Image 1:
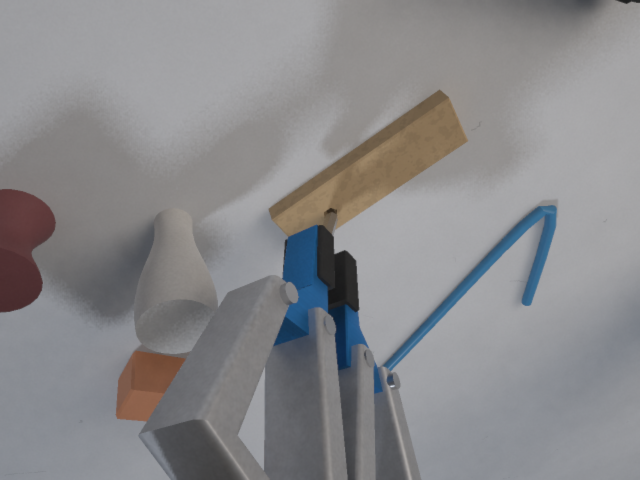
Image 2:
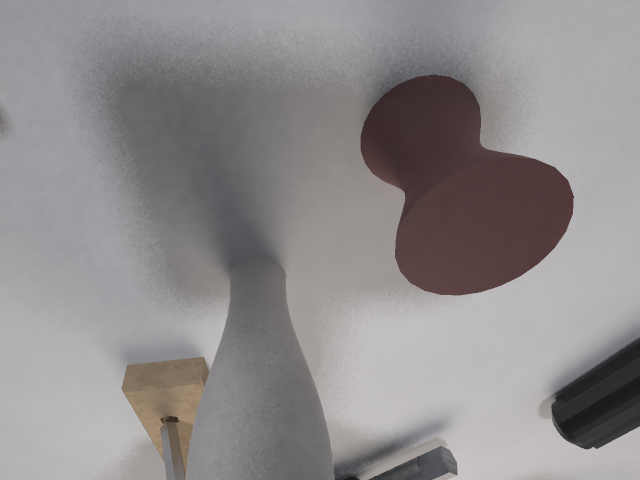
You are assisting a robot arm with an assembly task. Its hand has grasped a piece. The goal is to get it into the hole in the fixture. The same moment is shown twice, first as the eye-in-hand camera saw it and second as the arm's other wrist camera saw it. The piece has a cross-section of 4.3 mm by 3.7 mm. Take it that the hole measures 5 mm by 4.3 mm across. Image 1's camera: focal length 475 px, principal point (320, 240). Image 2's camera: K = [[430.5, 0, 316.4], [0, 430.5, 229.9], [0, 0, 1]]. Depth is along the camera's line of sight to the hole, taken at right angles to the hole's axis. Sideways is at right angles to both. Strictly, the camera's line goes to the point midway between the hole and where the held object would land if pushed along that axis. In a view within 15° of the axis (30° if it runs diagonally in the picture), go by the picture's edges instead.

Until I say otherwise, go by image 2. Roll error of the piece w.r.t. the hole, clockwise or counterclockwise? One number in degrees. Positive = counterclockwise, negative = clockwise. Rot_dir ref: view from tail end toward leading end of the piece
1.8
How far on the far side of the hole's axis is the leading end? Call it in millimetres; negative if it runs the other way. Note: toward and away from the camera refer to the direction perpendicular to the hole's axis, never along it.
0.0
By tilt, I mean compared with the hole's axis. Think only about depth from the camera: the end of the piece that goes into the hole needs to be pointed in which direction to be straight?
Toward the camera
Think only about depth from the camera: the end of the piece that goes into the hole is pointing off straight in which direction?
Away from the camera
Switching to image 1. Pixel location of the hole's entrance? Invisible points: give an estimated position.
(330, 213)
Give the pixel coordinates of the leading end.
(332, 217)
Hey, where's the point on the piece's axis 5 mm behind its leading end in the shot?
(329, 225)
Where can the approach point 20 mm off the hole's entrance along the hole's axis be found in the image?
(348, 252)
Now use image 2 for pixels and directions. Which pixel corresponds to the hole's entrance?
(169, 420)
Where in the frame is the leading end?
(168, 427)
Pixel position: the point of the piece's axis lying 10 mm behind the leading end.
(173, 457)
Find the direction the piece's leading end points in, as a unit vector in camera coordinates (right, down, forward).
[-0.40, -0.32, 0.86]
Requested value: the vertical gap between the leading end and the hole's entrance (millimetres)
1.8
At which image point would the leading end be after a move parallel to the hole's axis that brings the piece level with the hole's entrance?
(169, 420)
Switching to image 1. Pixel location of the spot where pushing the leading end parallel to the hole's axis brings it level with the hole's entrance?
(330, 213)
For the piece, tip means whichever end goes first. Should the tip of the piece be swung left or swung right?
It should be swung left.
